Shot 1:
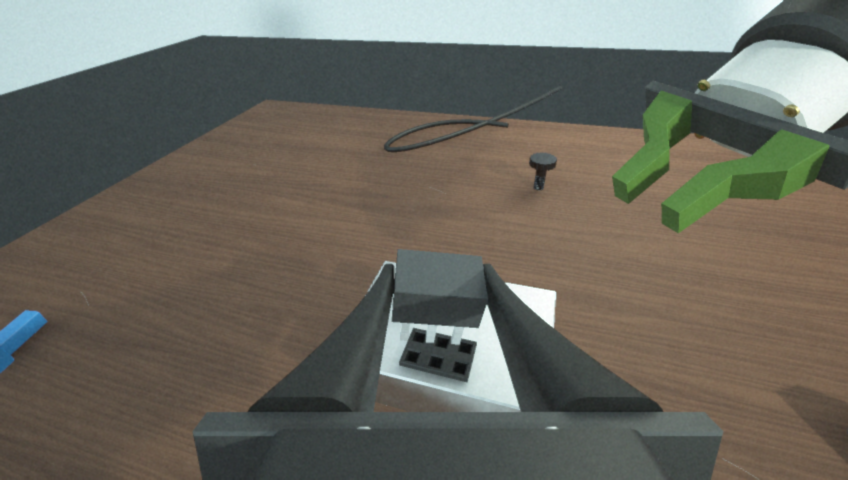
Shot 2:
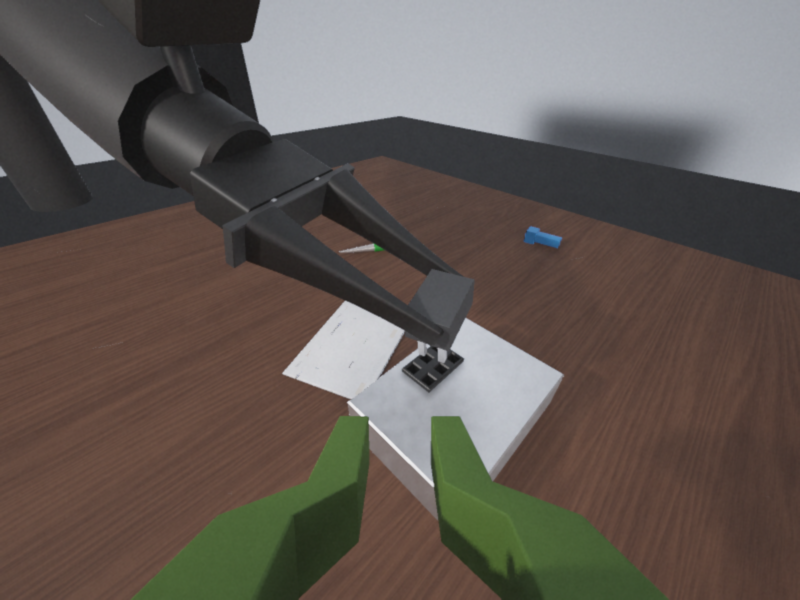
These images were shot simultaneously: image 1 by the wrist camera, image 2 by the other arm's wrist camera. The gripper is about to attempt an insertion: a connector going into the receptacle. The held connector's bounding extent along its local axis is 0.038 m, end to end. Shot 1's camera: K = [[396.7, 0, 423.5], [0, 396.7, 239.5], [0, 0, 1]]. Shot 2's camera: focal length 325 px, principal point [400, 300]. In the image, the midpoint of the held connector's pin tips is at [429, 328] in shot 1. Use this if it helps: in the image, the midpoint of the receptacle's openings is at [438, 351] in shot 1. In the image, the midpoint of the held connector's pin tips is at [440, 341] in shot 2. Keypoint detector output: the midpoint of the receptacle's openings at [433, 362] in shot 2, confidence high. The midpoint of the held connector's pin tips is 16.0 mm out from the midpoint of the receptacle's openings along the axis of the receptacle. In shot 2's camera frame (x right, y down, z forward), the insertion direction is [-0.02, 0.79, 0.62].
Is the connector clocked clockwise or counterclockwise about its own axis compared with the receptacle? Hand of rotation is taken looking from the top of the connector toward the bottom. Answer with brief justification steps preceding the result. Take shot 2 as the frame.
Across its bottom, its midline runs from [428, 337] to [452, 345]
Matched to the receptacle, that would run from [430, 334] to [450, 347]
So it's rolled about 17° counterclockwise
Answer: counterclockwise
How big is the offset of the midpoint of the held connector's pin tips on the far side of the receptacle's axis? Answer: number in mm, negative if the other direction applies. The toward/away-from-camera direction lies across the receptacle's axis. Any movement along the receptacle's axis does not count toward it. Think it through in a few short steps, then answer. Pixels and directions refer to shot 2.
Shot 2: bottom at [440, 341], receptacle at [433, 362]
Shot 1: bottom at [429, 328], receptacle at [438, 351]
Let g be the gap along the axis, d the offset away from shot 2's camera, and s the offset to the right in shot 2
s ≈ 2.3 mm
In shot 2 it looks 13.3 mm out along the axis: 0.66 g + 0.75 d - 0.01 s = 13.3
In shot 1 it looks -4.1 mm across the axis (right is positive): -0.95 d - 0.31 s = -4.1
Solving: g = 16.1 mm, d = 3.6 mm
Answer: +3.6
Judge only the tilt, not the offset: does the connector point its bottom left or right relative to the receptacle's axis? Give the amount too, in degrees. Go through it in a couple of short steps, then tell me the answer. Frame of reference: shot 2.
Bottom at [440, 341]
30 mm back along its center line: [439, 306]
If it were straight, that would be at [445, 301]
The difference has a component of 5.0 px left
At about 1.88 px/mm, that's 5.0 / 1.88 = 2.7 mm
Its top leans asin(2.7 / 30) = 5° that way, so its bottom points right
Answer: 5° right
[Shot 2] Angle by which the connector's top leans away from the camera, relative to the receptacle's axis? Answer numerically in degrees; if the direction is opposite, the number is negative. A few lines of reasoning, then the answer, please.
Bottom at [440, 341]
30 mm back along its center line: [439, 306]
If it were straight, that would be at [445, 301]
The difference has a component of 4.4 px toward the camera
At about 1.15 px/mm, that's 4.4 / 1.15 = 3.8 mm
Its top leans asin(3.8 / 30) = 7° that way, so its bottom points away from the camera
Answer: -7
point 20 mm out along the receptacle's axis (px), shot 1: [438, 324]
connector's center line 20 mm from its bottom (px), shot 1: [435, 300]
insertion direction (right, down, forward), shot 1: [0.03, 0.79, 0.62]
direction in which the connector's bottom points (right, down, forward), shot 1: [-0.11, 0.75, 0.65]
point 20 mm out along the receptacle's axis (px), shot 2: [436, 339]
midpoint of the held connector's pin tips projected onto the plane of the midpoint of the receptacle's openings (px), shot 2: [437, 359]
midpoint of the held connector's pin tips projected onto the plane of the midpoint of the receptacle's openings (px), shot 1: [430, 349]
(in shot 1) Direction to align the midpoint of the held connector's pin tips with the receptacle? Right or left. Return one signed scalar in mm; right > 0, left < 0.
+4.1
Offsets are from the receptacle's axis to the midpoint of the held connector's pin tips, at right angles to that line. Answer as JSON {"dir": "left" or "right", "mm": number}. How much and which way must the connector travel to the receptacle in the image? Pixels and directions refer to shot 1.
{"dir": "right", "mm": 4.1}
